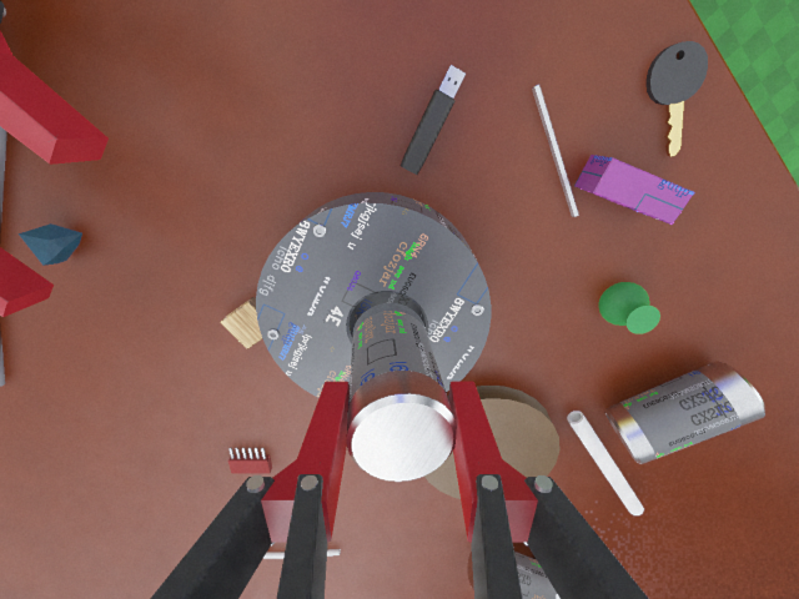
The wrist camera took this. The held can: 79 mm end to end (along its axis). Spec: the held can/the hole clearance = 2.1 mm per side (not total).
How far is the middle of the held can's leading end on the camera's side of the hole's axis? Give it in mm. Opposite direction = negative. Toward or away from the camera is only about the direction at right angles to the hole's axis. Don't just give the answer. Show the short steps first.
Leading end at [389, 334], hole at [387, 328]
Gap along the axis ≈ 8.2 mm
Pushed straight in, it lands at [389, 327]
Its miss has a component of 1.6 px towards the camera
Scale that way ≈ 1.55 px/mm
Offset = 1.6 / 1.55 = 1.0 mm
Answer: 1.0

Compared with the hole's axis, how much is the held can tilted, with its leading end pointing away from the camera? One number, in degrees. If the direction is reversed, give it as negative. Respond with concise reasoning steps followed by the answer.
If it were straight, the held can would be seen about 31° from end-on
It's seen about 29° from end-on
Its rear end leans 31 - 29 = 2° towards the camera, so its leading end points away from the camera
Answer: 2

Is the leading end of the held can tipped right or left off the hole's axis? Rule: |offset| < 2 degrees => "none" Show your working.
Leading end at [389, 334]
50 mm back along its center line: [396, 392]
If it were straight, that would be at [384, 395]
The difference has a component of 12.2 px right
At about 2.39 px/mm, that's 12.2 / 2.39 = 5.1 mm
Its rear end leans asin(5.1 / 50) = 6° that way, so its leading end points left
Answer: Left

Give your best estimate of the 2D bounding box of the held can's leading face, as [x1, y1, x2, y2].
[356, 304, 421, 362]

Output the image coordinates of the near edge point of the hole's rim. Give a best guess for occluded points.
[390, 293]

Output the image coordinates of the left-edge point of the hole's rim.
[348, 325]

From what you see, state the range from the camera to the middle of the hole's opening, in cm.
20.9 cm

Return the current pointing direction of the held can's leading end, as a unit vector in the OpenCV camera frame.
[-0.09, -0.39, 0.91]

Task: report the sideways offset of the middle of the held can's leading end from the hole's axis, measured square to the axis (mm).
1.7 mm
